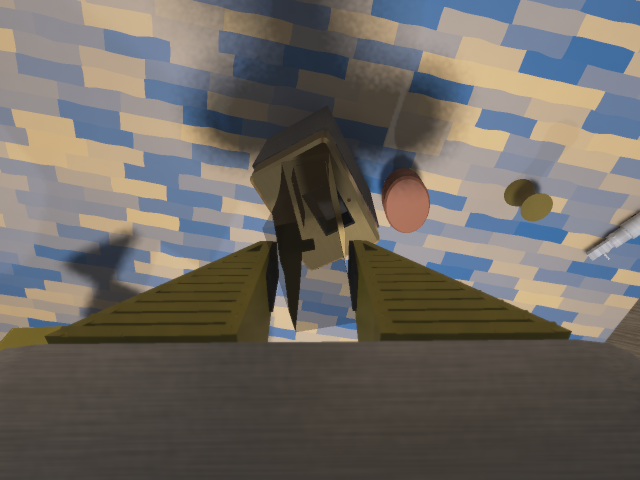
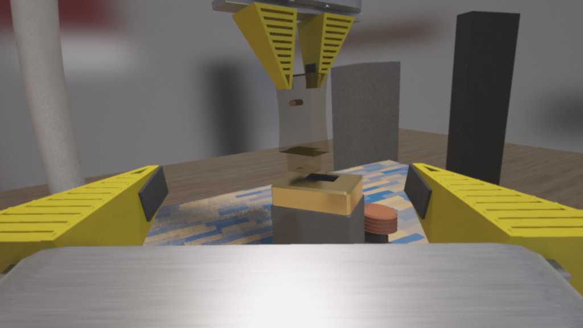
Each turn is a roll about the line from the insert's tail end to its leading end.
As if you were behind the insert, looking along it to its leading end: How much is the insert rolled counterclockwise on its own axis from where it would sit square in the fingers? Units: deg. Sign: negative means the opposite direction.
+11.4
